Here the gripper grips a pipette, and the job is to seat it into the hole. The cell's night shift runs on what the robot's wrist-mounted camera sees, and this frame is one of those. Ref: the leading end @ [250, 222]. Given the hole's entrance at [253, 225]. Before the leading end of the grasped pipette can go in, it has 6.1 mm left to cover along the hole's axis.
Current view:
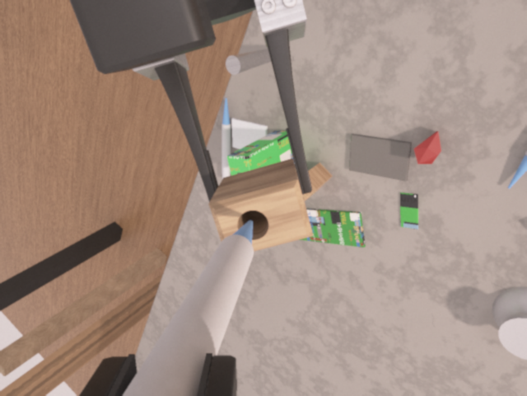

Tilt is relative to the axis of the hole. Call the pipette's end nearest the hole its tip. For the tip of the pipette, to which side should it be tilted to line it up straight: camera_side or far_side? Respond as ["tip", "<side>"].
["tip", "camera_side"]
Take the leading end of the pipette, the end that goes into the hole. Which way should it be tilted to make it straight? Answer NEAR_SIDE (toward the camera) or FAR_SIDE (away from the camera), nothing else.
NEAR_SIDE
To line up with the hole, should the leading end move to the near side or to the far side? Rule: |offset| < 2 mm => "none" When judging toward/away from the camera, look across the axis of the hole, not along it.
Far side
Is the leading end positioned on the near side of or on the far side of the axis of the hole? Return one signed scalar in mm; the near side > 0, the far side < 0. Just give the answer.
+2.9
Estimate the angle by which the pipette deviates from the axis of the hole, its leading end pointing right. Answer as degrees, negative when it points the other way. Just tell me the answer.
+4.7
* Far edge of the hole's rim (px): [250, 239]
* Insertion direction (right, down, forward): [0.02, -0.27, 0.96]
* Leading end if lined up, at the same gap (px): [252, 230]
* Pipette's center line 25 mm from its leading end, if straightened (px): [245, 249]
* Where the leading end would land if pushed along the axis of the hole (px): [251, 217]
